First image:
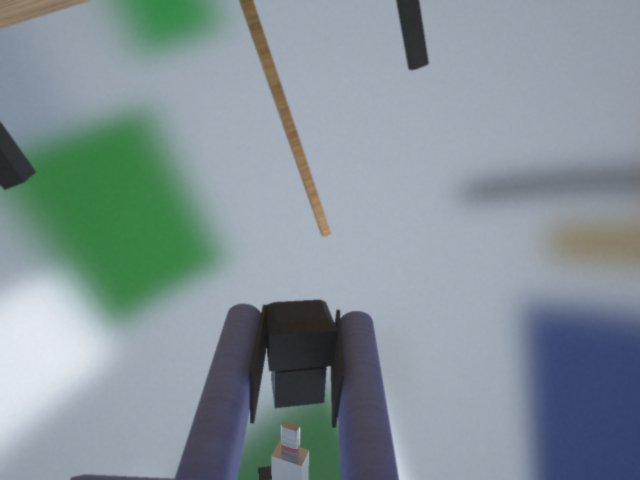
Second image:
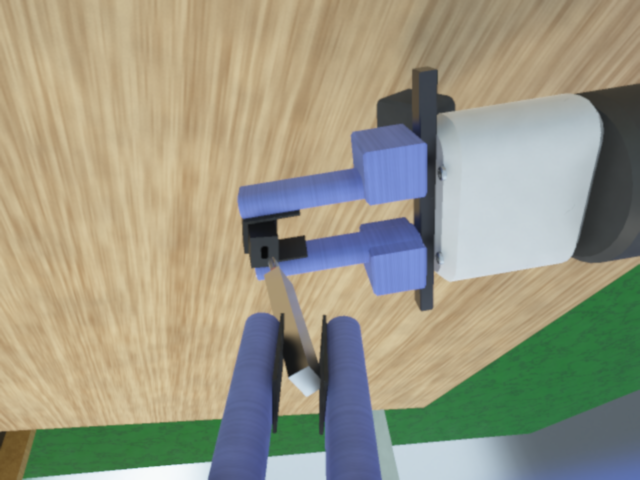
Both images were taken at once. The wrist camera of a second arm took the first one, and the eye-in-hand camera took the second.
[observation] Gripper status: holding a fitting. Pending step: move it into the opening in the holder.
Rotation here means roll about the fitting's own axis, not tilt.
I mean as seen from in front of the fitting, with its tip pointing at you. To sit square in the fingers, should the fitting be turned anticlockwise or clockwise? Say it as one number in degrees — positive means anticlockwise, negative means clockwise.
+31

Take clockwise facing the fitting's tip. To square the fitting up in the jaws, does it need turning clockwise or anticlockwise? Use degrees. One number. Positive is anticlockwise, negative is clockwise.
+31

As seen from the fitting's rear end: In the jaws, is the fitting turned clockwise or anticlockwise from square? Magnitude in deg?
31 degrees anticlockwise

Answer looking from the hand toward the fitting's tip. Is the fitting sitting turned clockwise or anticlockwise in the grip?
anticlockwise
